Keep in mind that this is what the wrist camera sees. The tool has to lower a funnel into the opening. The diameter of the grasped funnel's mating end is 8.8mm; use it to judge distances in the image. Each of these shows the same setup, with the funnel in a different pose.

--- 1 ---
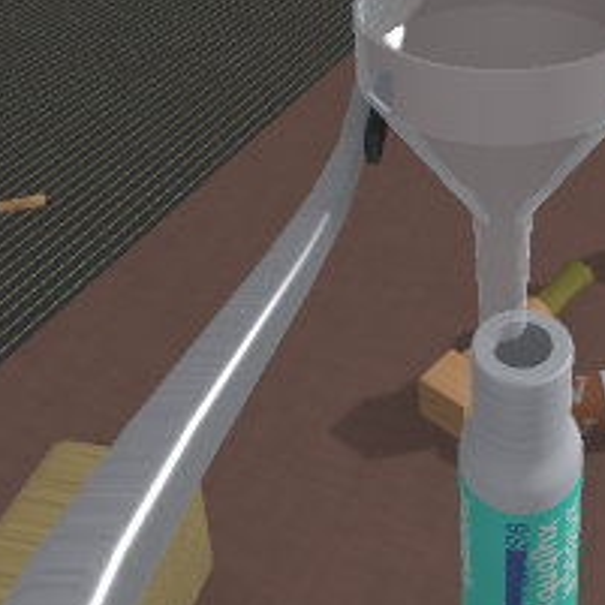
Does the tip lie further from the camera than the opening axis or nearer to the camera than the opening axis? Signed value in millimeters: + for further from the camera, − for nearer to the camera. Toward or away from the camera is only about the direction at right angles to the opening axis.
-0.8
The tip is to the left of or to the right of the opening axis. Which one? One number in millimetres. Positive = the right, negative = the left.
-3.1
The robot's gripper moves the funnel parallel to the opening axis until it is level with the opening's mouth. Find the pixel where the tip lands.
(502, 347)
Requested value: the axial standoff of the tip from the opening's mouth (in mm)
4.8

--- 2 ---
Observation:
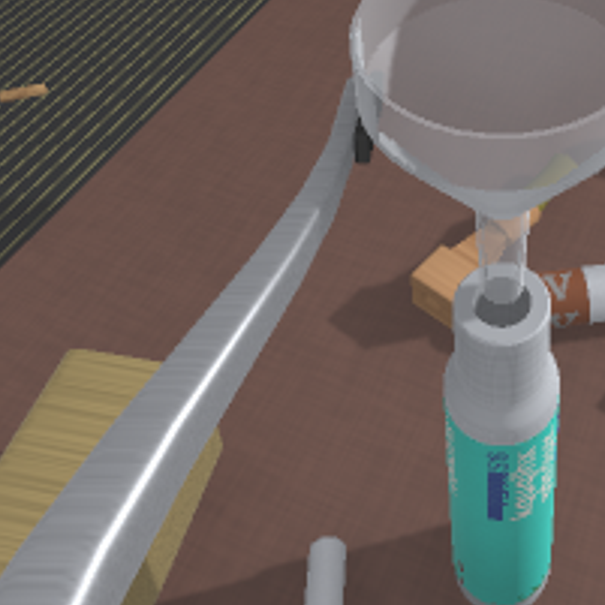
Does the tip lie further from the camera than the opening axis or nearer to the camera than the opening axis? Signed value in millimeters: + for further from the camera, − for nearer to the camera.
1.3
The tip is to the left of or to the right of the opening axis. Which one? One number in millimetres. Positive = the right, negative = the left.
0.1
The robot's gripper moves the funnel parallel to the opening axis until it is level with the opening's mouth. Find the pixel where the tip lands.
(501, 294)
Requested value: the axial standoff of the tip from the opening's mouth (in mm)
2.3

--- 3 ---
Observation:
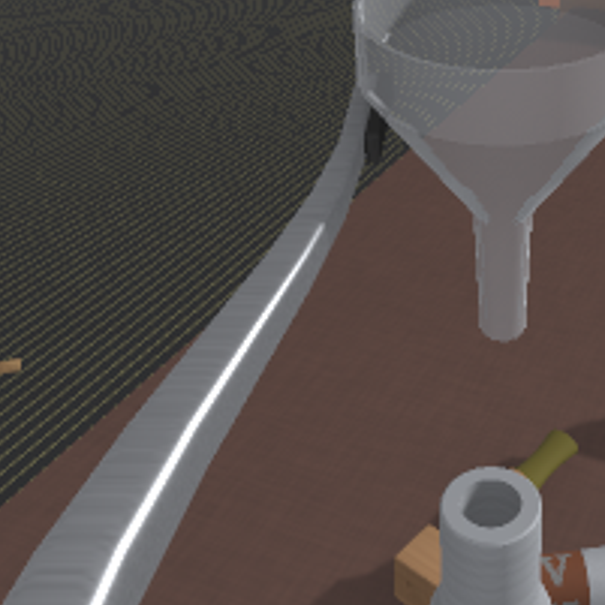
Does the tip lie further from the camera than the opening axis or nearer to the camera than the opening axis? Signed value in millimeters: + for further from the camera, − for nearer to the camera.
3.3
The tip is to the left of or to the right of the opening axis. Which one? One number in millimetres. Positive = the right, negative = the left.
1.8
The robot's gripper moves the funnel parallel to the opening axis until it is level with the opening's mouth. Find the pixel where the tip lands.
(501, 487)
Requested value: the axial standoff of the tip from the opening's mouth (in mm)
30.1

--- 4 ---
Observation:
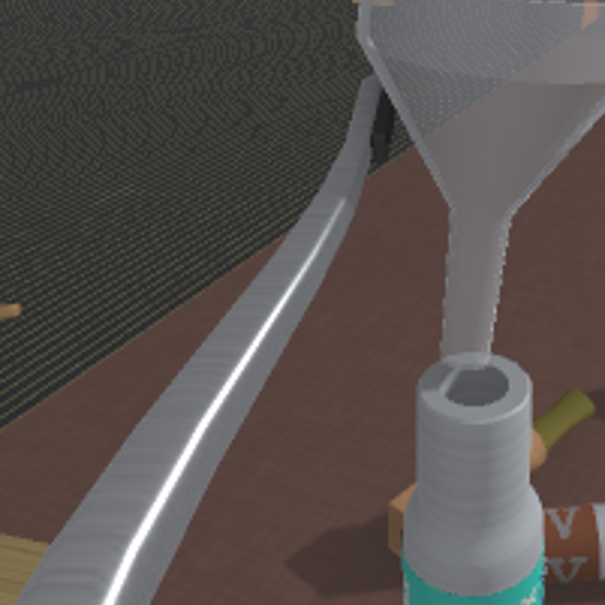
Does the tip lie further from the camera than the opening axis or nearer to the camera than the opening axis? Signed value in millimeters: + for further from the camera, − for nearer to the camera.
3.0
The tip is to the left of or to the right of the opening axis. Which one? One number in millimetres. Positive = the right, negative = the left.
-1.5
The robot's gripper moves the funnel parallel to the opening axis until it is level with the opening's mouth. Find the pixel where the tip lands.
(464, 371)
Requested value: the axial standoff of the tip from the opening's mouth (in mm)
2.2

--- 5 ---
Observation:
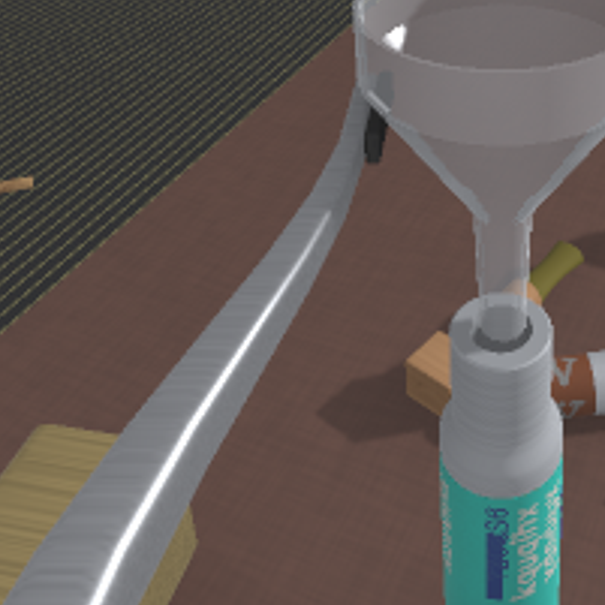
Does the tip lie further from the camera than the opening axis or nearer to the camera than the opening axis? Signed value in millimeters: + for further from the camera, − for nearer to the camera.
-0.2
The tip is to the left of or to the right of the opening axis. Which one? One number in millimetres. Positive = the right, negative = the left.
0.3
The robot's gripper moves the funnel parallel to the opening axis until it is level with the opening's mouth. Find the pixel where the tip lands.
(502, 329)
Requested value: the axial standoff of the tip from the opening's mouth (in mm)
1.0

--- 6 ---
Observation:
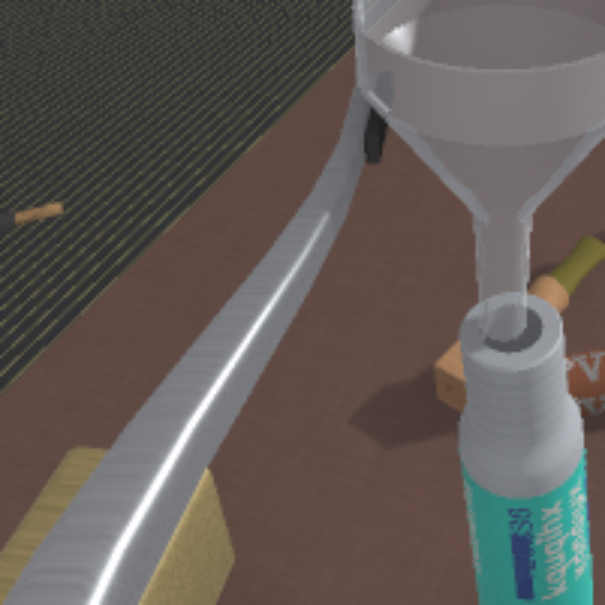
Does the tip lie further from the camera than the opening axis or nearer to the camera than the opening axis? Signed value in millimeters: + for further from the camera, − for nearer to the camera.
0.5
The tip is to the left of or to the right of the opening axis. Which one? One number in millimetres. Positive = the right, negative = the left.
-1.3
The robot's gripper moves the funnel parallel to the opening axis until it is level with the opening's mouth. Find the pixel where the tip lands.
(502, 326)
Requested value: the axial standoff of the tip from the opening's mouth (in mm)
0.4

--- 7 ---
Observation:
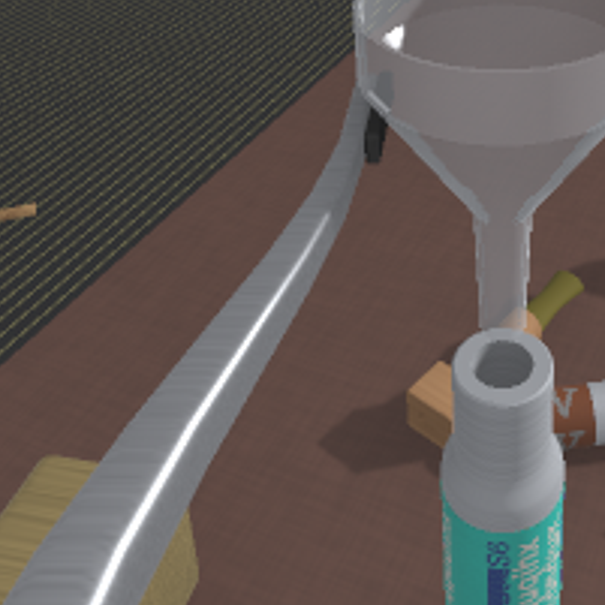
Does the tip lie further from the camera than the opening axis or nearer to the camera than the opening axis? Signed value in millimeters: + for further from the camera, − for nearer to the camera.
0.0
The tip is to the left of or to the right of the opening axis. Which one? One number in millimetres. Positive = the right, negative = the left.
0.0
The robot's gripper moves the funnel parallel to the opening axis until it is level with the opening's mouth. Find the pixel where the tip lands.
(502, 363)
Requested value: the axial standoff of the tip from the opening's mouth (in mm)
8.1

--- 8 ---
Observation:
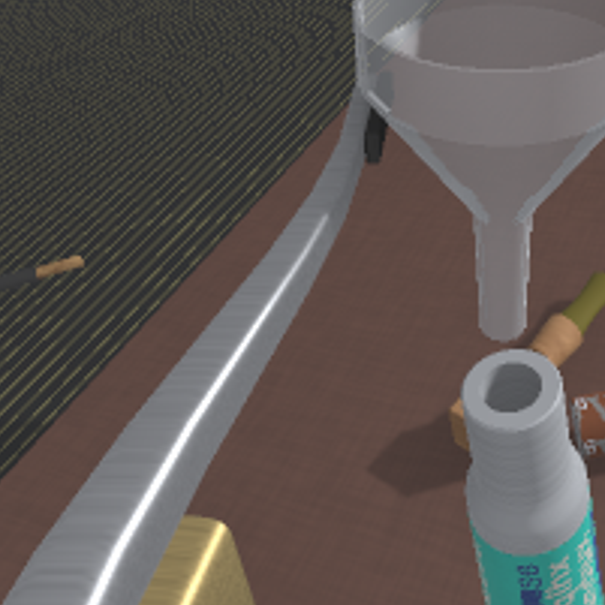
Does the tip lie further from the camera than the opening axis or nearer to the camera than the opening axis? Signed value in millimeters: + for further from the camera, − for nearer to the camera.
2.0
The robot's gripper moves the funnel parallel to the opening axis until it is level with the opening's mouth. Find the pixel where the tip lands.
(510, 377)
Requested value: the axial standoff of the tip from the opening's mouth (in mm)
11.1
